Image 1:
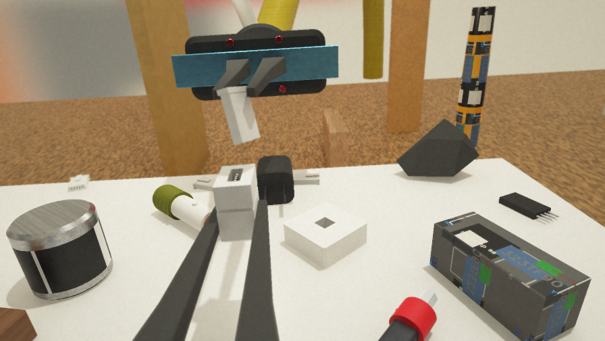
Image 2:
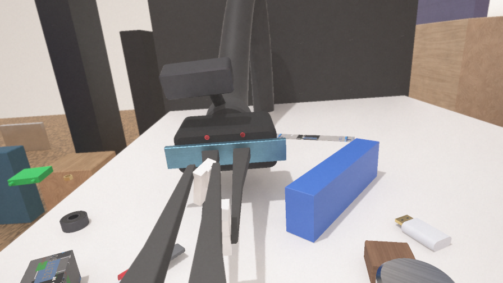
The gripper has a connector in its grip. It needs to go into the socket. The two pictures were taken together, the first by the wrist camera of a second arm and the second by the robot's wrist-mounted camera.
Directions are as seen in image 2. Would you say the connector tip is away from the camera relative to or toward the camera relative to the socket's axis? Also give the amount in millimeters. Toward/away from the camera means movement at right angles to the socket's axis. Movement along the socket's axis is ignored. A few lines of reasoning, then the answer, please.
Image 2: tip at (203, 197), socket at (216, 210)
Image 1: tip at (247, 141), socket at (235, 174)
Let g be the gap along the axis, d the offset away from image 2's camera, and s the offset to the right in image 2
s ≈ -6.4 mm
In image 2 it looks 7.7 mm out along the axis: 0.84 g + 0.55 d + 0.01 s = 7.7
In image 1 it looks 12.4 mm out along the axis: 0.94 g - 0.35 d = 12.4
Solving: g = 11.8 mm, d = -3.8 mm
So: Toward, 3.8 mm
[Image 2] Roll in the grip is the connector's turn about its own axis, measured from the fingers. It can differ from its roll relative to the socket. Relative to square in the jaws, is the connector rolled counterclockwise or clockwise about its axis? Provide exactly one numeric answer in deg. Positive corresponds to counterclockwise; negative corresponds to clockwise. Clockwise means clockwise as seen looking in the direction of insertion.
-28
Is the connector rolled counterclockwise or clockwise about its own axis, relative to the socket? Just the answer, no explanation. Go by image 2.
Clockwise
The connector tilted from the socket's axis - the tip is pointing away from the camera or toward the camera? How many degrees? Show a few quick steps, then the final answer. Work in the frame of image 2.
If it were straight, the connector would be seen about 60° from end-on
It's seen about 47° from end-on
Its rear end leans 60 - 47 = 13° toward the camera, so its tip points away from the camera
So: Away, 13 degrees
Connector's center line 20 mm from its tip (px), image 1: (233, 90)
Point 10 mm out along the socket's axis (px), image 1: (232, 150)
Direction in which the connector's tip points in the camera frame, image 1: [0.24, 0.96, 0.16]
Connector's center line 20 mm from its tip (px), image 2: (204, 168)
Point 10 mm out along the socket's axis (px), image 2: (214, 195)
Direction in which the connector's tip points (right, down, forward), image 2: [-0.12, 0.84, 0.53]
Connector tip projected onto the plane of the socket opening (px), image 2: (205, 216)
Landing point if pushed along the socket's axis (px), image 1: (250, 169)
